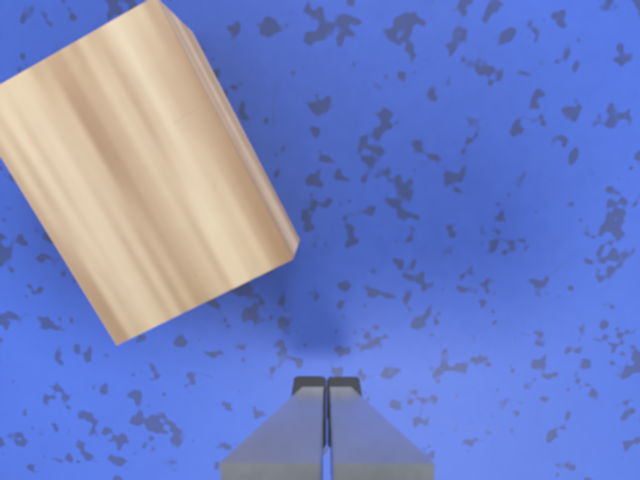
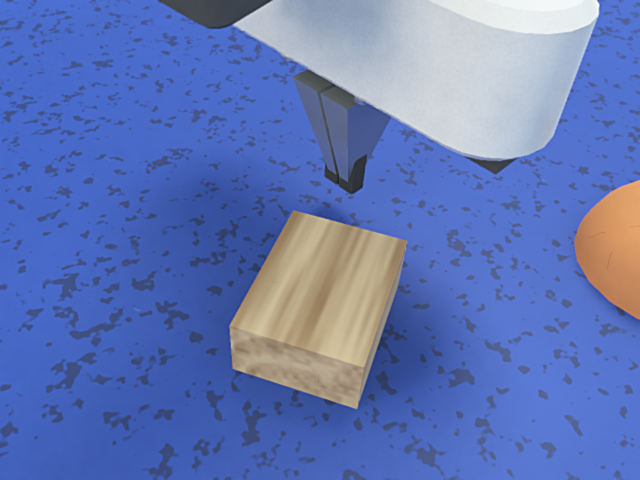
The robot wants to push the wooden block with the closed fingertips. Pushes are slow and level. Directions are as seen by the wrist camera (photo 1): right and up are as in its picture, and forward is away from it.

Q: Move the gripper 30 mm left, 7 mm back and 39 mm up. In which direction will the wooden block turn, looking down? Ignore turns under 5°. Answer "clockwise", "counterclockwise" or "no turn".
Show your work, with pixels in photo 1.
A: The push goes from (326, 389) to (193, 224).
In photo 1, it goes mostly up.
The center of mass is at (156, 180).
The push's line passes through the center of mass.
Pushing up, through the center of mass, slides it with almost no turn.
Answer: no turn

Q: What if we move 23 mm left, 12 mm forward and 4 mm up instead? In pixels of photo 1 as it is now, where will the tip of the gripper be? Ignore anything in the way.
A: (237, 359)
